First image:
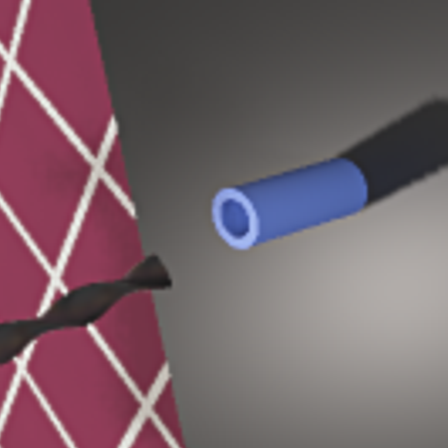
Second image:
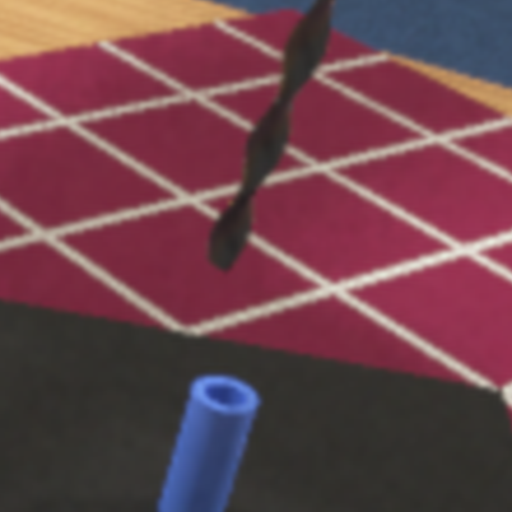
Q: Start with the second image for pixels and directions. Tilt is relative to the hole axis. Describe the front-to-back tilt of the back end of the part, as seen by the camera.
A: Leaning away from the camera
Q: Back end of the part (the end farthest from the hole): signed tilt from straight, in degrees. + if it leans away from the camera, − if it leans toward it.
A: 10°
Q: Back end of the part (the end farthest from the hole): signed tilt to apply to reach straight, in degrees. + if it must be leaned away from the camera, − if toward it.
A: -10°
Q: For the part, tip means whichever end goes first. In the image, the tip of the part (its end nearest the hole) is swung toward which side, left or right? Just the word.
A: left
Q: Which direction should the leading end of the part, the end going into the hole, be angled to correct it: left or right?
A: right
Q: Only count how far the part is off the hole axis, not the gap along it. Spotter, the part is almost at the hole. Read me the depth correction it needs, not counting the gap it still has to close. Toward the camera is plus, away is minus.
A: +2 mm
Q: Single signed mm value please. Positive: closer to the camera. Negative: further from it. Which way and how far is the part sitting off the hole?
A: -2
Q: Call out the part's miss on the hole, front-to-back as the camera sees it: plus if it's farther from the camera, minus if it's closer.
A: +2 mm
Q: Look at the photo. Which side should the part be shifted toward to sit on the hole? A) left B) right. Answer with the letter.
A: B
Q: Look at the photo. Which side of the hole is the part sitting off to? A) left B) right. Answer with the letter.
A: A
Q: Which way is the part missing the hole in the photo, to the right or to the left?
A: It's missing it to the left.
